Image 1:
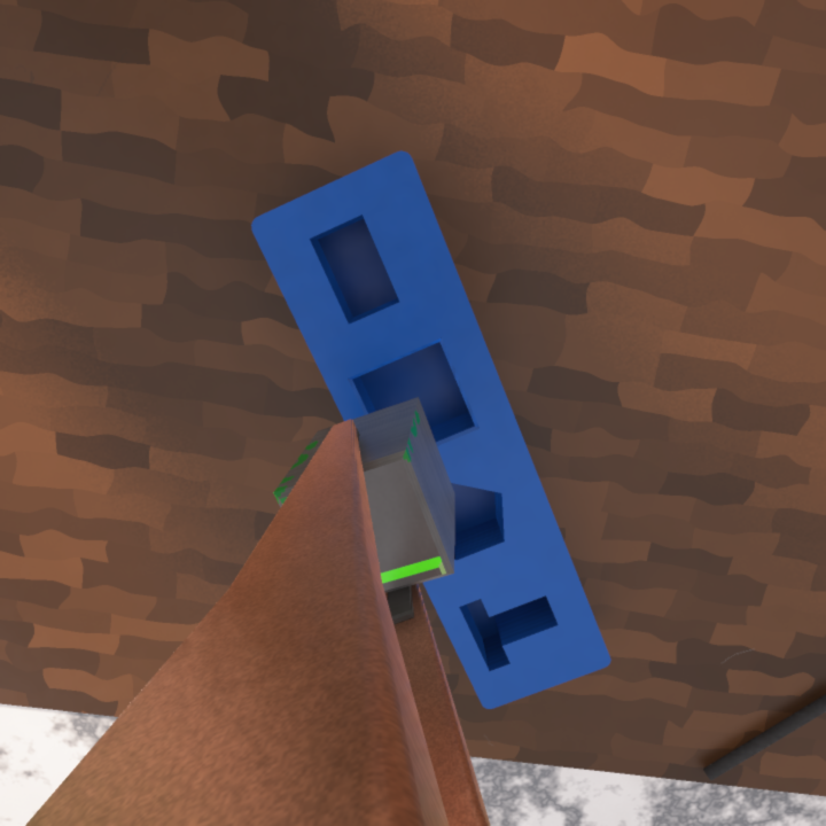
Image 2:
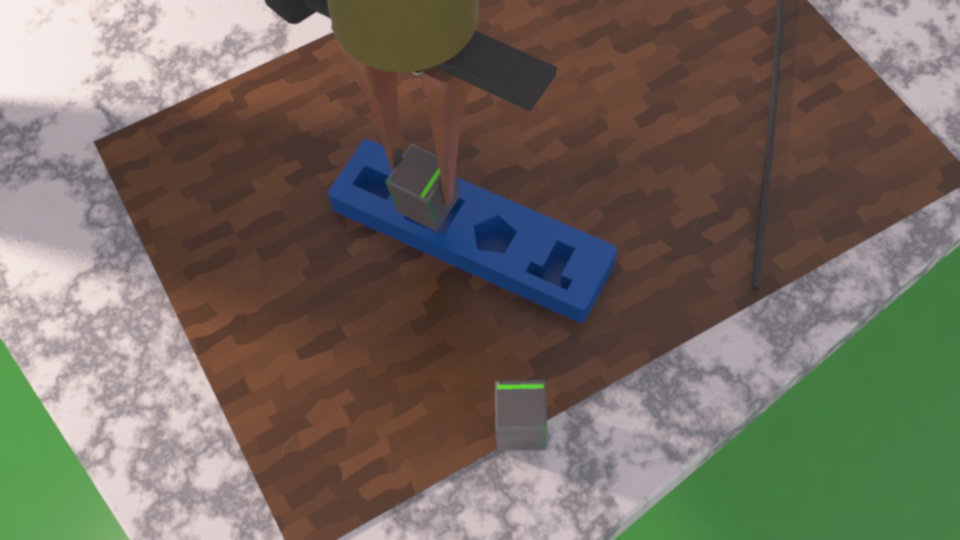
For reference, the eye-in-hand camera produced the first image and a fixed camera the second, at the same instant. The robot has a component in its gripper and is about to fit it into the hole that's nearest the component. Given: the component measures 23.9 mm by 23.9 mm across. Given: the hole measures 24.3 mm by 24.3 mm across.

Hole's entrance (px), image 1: [414, 403]
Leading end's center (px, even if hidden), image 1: [387, 460]
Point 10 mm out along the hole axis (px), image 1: [415, 414]
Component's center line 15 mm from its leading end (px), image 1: [378, 488]
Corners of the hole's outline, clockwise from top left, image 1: [351, 380], [440, 342], [475, 427], [390, 462]
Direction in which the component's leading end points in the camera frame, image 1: [0.07, -0.29, 0.95]
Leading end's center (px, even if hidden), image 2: [429, 203]
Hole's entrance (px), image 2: [433, 208]
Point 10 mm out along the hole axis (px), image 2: [432, 198]
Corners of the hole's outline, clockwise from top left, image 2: [425, 182], [464, 199], [442, 234], [403, 217]
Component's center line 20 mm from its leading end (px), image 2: [423, 185]
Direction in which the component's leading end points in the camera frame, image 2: [0.10, 0.40, 0.91]
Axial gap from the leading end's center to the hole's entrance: 21.5 mm
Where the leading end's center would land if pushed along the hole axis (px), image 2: [432, 224]
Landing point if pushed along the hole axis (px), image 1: [389, 431]
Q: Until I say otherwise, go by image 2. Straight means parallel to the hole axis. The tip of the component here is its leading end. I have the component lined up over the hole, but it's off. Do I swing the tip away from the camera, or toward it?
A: Toward the camera.
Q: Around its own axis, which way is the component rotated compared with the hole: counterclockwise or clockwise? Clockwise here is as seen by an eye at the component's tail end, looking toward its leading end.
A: Clockwise
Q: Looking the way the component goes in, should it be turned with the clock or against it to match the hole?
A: Against it
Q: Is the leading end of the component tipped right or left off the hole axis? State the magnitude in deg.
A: 4° right
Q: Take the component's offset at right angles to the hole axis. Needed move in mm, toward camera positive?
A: -9.8 mm
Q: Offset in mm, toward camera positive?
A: 9.8 mm
